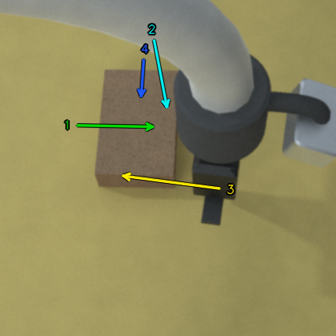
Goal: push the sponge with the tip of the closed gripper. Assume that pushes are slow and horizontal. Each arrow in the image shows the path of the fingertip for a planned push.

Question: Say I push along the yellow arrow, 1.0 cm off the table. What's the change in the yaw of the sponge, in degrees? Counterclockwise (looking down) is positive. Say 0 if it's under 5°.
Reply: -32
